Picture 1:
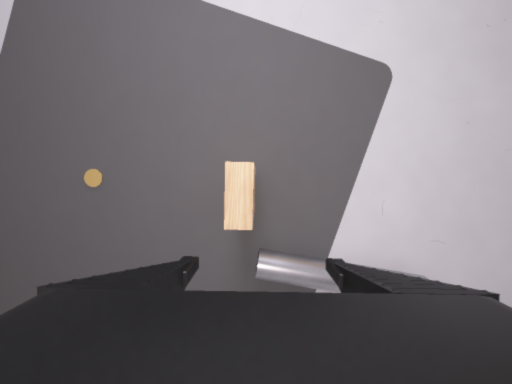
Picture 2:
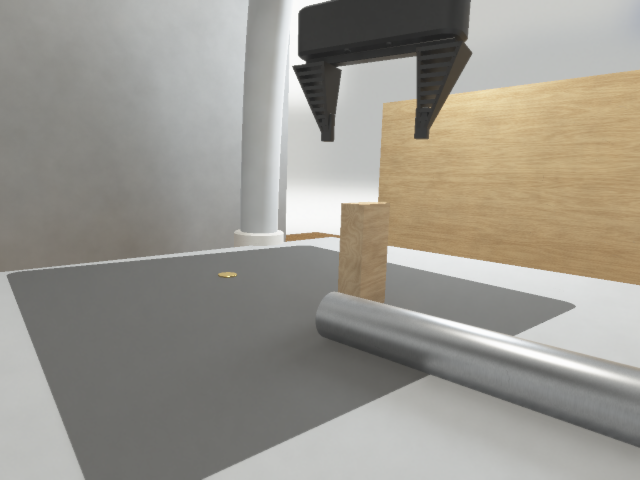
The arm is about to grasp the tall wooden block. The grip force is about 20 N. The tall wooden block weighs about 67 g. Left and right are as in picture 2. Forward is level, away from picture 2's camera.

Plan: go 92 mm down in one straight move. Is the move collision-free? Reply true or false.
true
